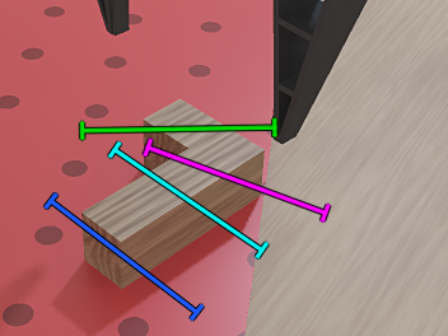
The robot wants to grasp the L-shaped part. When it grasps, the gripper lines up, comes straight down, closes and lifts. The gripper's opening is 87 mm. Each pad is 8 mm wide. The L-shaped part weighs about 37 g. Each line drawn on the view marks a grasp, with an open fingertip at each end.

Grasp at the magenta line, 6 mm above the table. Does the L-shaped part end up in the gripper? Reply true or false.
false
